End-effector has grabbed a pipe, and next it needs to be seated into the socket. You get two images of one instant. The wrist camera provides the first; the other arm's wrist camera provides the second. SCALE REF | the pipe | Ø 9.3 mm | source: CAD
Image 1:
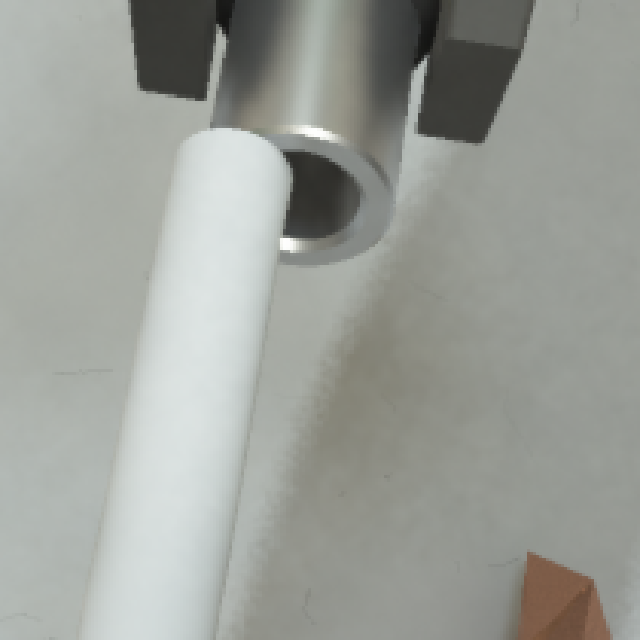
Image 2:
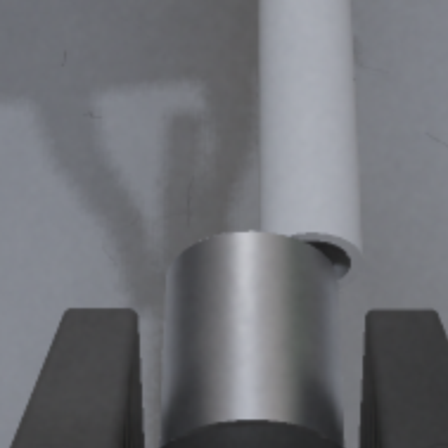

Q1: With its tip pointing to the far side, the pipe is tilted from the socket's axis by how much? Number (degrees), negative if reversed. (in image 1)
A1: 0
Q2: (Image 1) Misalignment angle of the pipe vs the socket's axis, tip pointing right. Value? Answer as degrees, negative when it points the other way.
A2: 0
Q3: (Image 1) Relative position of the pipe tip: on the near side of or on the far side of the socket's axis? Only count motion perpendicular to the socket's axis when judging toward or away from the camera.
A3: Near side
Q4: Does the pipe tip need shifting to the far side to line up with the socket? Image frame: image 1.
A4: Yes
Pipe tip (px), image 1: [232, 173]
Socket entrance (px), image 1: [296, 202]
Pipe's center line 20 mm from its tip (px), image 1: [193, 383]
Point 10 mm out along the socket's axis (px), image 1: [279, 304]
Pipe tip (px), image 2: [311, 264]
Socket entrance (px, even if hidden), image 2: [252, 280]
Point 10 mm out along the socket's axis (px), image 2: [252, 193]
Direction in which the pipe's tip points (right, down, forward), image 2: [0.02, 0.85, -0.53]
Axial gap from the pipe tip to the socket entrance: 0.02 cm
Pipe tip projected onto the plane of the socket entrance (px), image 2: [311, 265]
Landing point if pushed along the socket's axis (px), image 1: [232, 171]
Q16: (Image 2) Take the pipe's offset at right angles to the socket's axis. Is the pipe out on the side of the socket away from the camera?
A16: No
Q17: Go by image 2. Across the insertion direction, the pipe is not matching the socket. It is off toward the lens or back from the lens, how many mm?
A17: Toward the lens, 2.1 mm.
